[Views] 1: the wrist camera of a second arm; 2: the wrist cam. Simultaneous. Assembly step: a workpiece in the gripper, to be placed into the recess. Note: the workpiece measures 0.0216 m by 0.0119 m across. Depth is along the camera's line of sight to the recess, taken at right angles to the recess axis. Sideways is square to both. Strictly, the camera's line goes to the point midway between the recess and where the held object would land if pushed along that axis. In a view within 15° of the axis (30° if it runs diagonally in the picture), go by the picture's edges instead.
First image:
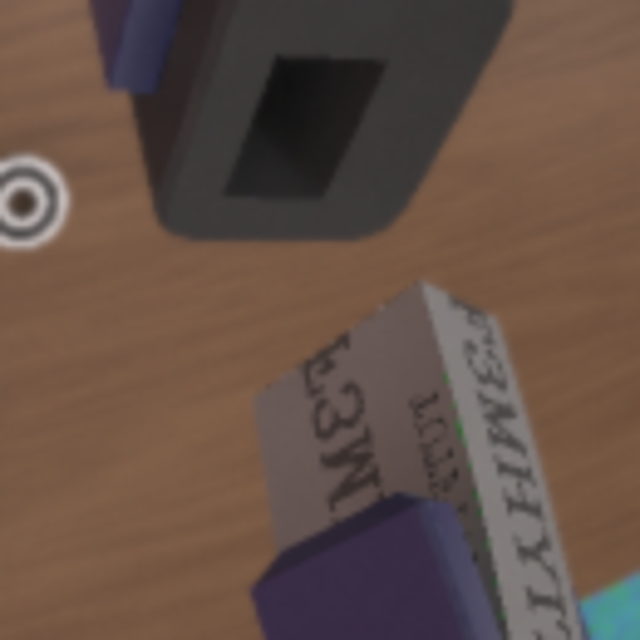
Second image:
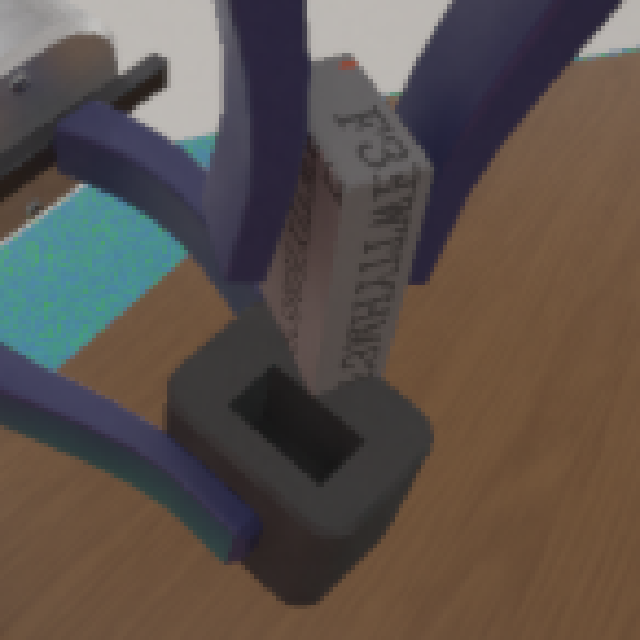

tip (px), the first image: (372, 356)
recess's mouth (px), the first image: (302, 132)
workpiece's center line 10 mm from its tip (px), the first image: (394, 450)
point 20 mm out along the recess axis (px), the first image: (349, 287)
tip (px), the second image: (319, 328)
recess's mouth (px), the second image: (296, 423)
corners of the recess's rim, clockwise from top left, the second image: (226, 405), (273, 363), (366, 441), (320, 487)
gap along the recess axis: 0.0280 m
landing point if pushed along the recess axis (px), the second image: (295, 421)
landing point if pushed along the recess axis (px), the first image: (304, 130)
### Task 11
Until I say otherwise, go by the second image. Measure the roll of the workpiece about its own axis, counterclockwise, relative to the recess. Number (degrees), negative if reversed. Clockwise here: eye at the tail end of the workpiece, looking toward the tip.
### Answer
-27
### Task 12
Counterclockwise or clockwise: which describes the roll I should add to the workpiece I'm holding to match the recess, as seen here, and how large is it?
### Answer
Counterclockwise, 27°.
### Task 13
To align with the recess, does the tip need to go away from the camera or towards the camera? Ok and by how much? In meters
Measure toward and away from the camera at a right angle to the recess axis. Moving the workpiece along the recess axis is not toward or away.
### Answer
0.0003 m towards
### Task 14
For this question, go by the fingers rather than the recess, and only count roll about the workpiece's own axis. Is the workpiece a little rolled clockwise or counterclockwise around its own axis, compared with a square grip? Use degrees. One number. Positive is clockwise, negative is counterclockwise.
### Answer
-10
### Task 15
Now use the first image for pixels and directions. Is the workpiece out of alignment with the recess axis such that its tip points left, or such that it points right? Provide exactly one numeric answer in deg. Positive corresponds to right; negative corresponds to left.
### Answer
1
